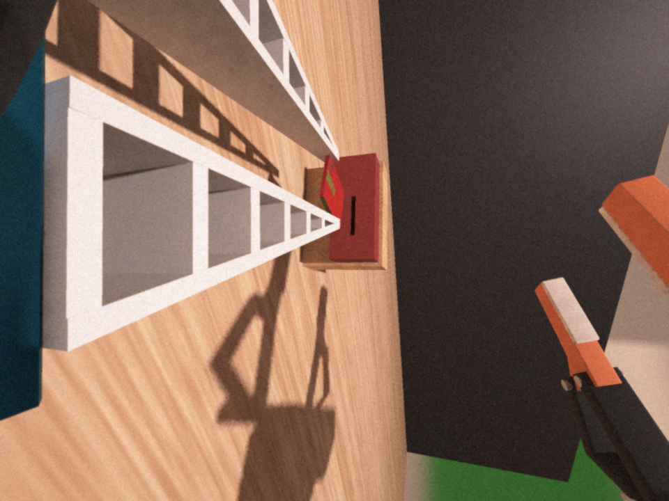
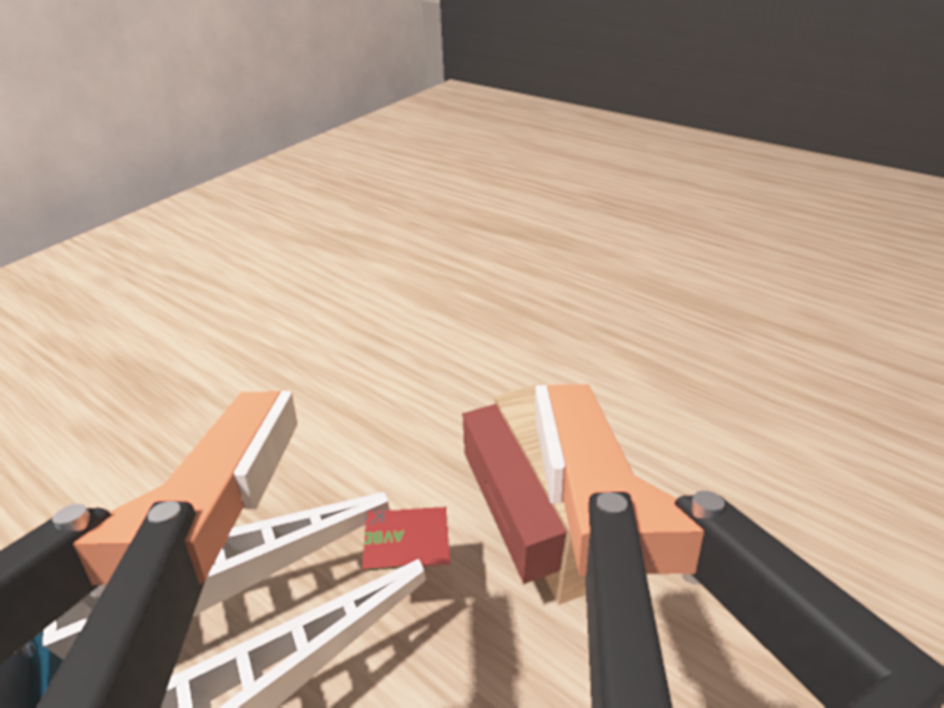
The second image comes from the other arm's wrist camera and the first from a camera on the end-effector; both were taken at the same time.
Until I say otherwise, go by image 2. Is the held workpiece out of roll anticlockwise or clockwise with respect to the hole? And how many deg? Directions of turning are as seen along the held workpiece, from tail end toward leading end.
0°

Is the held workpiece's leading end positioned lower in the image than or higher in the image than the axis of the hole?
Lower

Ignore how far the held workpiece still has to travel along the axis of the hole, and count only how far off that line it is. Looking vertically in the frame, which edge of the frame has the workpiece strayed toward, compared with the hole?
The bottom edge

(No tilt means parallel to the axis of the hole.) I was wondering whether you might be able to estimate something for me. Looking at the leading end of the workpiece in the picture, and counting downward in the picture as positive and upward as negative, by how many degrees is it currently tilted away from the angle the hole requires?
+14°

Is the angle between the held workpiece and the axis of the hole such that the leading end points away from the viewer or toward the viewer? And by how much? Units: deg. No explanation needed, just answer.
Toward, 6°

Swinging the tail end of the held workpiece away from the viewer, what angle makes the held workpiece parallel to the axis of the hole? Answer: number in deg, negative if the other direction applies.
-6

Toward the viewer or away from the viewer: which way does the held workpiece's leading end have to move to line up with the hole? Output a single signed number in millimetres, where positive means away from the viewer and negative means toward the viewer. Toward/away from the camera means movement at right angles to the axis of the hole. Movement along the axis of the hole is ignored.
1.0

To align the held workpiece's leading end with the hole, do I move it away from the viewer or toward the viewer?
Away
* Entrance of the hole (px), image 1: (352, 215)
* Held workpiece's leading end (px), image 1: (340, 212)
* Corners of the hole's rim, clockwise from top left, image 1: (350, 196), (355, 196), (354, 235), (349, 235)
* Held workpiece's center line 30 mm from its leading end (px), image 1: (325, 177)
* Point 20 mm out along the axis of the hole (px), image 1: (343, 205)
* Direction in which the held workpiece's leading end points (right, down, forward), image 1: [0.24, 0.42, 0.88]
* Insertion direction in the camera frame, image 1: [0.30, 0.16, 0.94]
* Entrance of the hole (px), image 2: (496, 505)
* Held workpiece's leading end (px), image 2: (448, 534)
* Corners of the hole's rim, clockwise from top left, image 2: (485, 478), (509, 530), (508, 534), (485, 483)
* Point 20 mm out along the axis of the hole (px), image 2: (448, 521)
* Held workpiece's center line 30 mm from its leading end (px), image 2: (369, 540)
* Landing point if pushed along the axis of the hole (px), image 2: (500, 516)
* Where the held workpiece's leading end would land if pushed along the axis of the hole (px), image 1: (350, 222)

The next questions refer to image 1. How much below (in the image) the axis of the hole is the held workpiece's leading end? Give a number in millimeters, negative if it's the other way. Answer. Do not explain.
4.3

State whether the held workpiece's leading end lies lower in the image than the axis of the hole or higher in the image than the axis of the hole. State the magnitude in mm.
Lower, 4.3 mm
